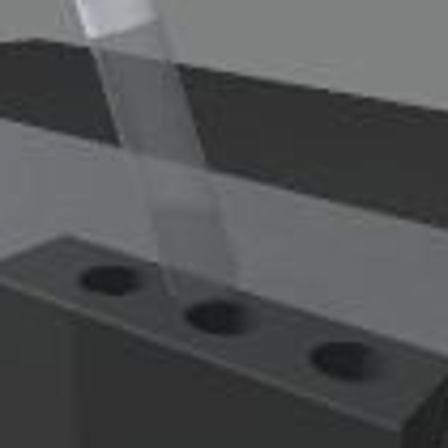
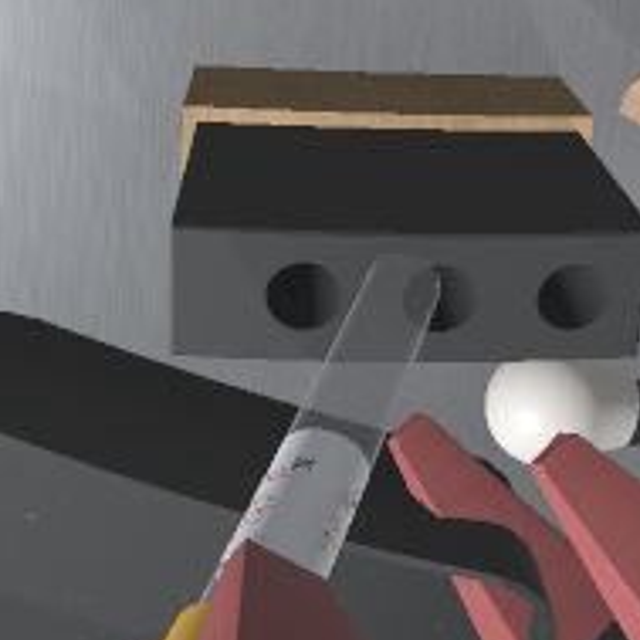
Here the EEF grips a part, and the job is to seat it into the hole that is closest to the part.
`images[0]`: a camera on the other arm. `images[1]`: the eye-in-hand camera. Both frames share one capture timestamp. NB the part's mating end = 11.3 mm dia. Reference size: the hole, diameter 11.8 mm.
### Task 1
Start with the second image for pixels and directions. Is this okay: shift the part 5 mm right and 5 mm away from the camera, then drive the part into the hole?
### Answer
No. Tilt the part's rear end 20 degrees right and 4 degrees toward the camera, pivoting on its leading end. Then make that move, and slide it straight in.
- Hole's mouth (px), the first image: (223, 317)
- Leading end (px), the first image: (206, 287)
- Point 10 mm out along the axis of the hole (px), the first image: (227, 255)
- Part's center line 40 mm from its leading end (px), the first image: (130, 45)
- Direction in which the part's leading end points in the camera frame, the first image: [0.29, 0.95, 0.14]
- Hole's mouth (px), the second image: (440, 299)
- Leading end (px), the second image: (405, 281)
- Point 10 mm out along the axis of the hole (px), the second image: (448, 328)
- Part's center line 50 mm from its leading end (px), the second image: (307, 500)
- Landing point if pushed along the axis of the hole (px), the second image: (404, 275)
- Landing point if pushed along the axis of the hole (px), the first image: (205, 298)
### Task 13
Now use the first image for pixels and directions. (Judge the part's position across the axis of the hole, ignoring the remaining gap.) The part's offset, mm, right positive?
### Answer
-3 mm
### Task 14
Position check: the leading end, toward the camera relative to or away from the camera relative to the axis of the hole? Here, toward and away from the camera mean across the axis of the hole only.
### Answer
Away
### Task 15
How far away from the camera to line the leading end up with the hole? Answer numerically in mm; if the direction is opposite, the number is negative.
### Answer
-7
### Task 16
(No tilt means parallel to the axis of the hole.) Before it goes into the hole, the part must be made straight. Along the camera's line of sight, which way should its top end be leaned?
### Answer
Toward the camera
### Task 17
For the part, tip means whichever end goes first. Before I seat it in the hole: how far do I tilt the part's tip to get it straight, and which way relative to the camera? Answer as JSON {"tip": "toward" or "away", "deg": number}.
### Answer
{"tip": "away", "deg": 2}
